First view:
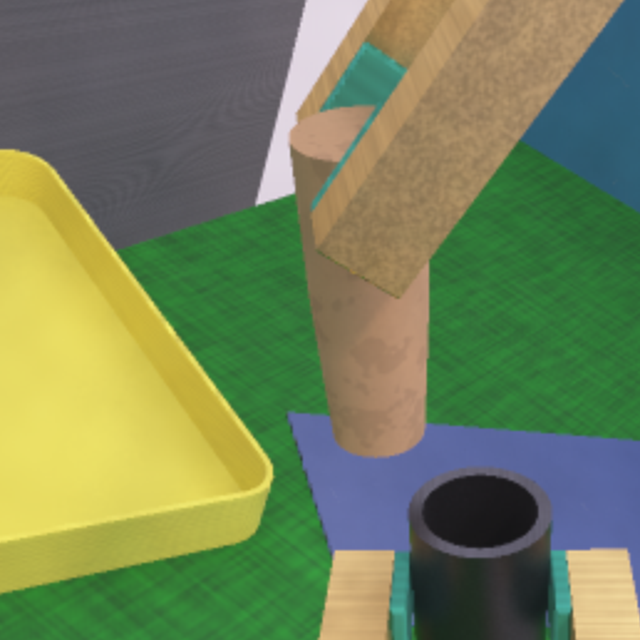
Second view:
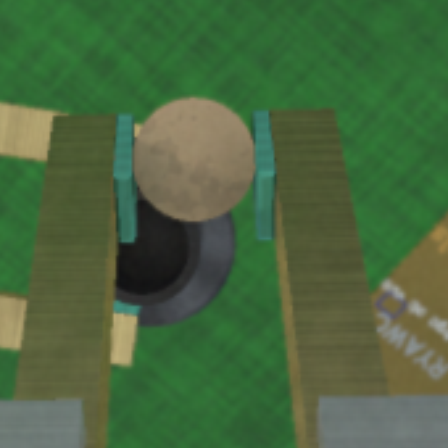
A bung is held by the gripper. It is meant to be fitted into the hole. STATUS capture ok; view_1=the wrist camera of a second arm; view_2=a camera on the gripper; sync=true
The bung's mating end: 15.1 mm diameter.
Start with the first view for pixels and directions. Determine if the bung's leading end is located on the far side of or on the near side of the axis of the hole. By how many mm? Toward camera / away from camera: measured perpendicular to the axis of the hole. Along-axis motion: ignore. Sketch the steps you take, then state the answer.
Leading end at [378, 429], hole at [480, 510]
Gap along the axis ≈ 8.6 mm
Pushed straight in, it lands at [382, 479]
Its miss has a component of 34.4 px to the far side
Scale that way ≈ 4.47 px/mm
Offset = 34.4 / 4.47 = 7.7 mm
Answer: 7.7 mm to the far side
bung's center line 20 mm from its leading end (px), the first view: [369, 299]
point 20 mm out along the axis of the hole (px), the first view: [479, 386]
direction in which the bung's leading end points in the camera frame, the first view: [0.04, 0.74, 0.67]
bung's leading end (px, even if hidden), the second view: [194, 170]
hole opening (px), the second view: [141, 247]
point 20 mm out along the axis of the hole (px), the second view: [136, 250]
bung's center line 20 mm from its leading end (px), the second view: [194, 165]
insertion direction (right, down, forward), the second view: [0.06, 0.08, 0.99]
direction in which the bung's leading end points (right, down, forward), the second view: [0.06, 0.08, 0.99]
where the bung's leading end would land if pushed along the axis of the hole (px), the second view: [194, 171]
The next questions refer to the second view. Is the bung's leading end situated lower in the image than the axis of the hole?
no
